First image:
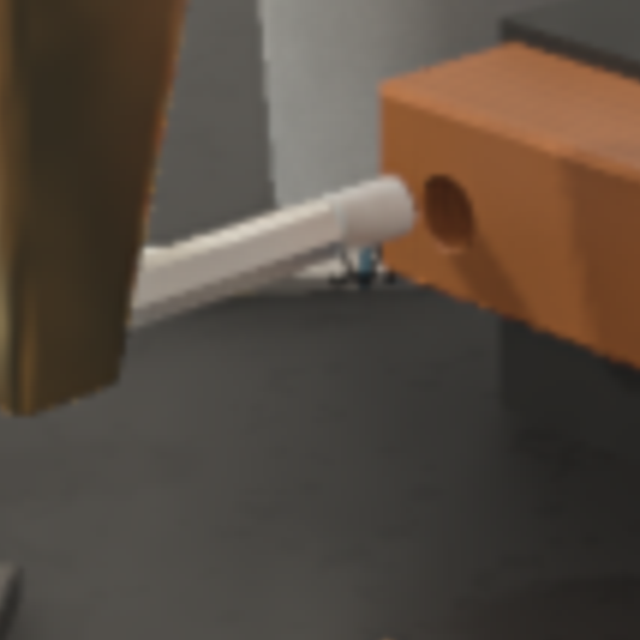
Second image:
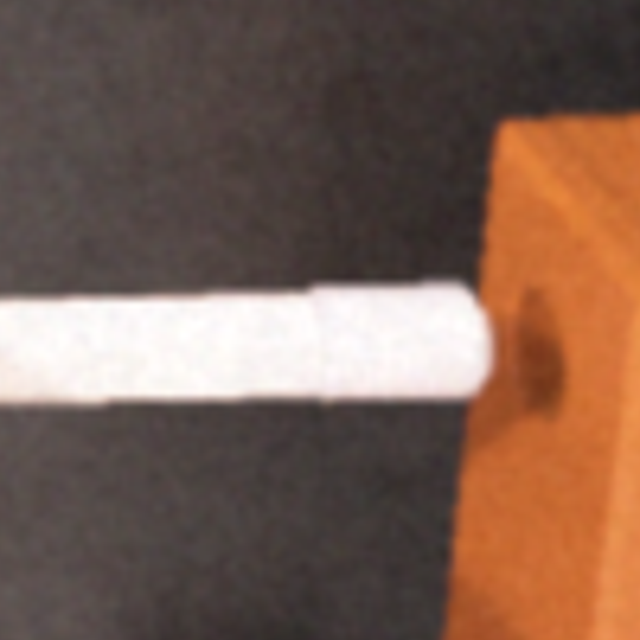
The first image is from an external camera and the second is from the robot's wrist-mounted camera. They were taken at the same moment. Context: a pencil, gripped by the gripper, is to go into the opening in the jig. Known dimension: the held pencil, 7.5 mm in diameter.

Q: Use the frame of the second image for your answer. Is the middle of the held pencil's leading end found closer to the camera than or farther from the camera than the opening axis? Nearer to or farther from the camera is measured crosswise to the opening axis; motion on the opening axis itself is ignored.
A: Closer

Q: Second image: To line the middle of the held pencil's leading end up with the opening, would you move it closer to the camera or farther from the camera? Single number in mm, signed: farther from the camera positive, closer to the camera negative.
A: 3.0

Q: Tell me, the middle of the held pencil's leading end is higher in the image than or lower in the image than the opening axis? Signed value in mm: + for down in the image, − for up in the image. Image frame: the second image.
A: -1.2

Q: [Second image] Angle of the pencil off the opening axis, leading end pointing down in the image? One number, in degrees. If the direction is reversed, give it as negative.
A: 1

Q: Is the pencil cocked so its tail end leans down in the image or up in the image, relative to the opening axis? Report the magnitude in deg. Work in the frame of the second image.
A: 1 deg up
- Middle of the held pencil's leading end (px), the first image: (400, 204)
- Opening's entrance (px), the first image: (446, 214)
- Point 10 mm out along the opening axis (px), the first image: (386, 234)
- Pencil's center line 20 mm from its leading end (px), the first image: (273, 247)
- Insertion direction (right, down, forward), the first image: [0.69, -0.21, 0.69]
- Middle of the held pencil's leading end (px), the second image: (476, 339)
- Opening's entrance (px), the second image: (535, 355)
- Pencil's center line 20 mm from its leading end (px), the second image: (194, 346)
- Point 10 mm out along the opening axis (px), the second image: (398, 360)
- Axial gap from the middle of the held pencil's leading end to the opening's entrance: 5.2 mm
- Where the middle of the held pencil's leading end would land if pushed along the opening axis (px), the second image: (550, 336)
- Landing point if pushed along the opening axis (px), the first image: (431, 194)
